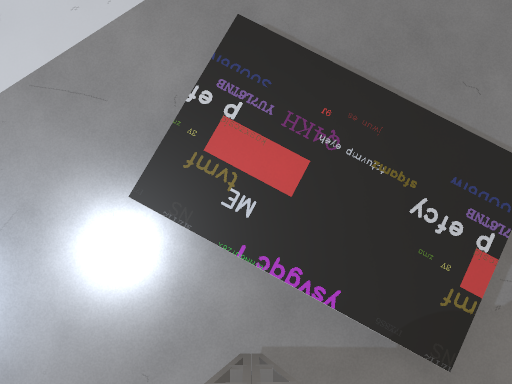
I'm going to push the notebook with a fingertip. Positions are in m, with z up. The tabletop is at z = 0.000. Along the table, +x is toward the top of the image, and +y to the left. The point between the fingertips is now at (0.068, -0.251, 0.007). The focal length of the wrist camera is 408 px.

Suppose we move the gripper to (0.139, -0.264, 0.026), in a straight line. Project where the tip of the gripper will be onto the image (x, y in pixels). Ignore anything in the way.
(287, 165)

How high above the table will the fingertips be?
0.026 m

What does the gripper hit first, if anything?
Nothing
